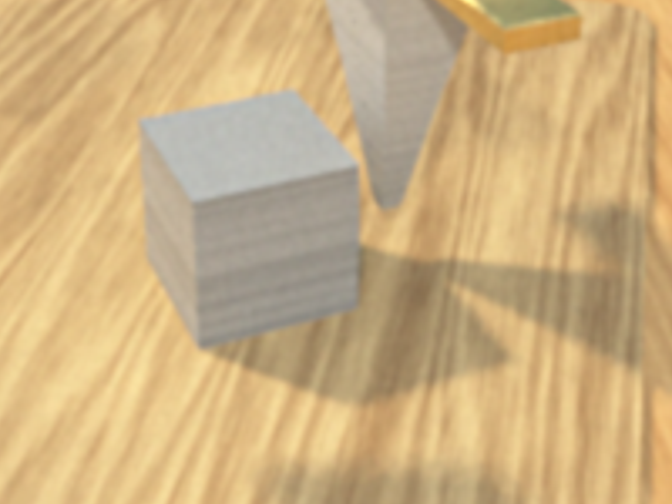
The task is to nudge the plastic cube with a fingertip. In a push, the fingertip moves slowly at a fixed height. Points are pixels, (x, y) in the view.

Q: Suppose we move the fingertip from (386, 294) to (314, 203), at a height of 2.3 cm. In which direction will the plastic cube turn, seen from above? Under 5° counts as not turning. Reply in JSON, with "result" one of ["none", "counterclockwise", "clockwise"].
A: {"result": "counterclockwise"}
